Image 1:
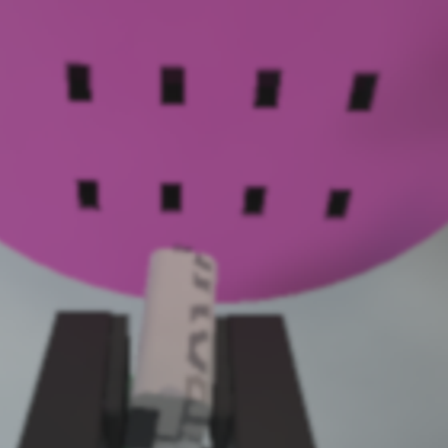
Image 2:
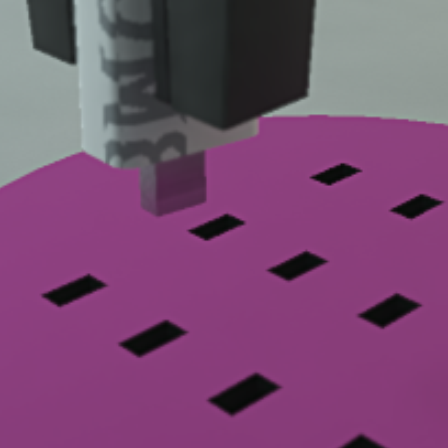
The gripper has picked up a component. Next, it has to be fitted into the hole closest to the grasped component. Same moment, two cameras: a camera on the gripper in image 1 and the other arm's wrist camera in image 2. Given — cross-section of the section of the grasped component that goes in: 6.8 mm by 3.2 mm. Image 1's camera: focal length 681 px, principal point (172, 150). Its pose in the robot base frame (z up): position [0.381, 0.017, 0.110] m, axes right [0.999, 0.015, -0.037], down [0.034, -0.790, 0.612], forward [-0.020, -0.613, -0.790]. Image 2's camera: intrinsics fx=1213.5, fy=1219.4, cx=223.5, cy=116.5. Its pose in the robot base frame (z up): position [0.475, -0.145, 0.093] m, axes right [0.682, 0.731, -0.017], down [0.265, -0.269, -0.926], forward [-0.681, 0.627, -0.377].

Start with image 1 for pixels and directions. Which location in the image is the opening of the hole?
(171, 198)

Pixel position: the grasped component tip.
(180, 259)

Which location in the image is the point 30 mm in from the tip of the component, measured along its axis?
(165, 423)

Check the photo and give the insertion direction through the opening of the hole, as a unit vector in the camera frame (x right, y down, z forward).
[0.04, -0.61, 0.79]

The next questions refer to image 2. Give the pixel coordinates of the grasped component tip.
(173, 205)

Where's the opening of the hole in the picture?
(153, 338)

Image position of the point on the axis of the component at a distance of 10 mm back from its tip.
(171, 121)

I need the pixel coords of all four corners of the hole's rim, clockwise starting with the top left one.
(116, 343), (166, 319), (189, 332), (139, 358)

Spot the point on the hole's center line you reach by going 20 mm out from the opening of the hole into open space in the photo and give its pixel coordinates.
(146, 184)

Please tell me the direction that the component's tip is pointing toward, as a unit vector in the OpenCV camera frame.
[0.01, 0.95, 0.33]

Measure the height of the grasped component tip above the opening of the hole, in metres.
0.017 m

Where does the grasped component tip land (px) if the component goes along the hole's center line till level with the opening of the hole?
(178, 338)

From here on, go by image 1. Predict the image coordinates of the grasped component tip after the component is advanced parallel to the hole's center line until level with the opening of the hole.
(183, 190)

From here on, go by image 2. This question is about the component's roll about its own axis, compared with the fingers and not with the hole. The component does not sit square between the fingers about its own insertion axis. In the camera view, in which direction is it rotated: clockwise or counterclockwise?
Clockwise

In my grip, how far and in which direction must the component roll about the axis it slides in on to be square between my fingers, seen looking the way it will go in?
6° counterclockwise

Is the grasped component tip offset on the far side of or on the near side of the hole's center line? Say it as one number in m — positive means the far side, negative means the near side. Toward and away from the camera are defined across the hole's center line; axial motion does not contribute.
0.000

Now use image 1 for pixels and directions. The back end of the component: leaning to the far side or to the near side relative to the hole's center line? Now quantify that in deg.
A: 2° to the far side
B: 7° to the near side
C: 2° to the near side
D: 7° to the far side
C
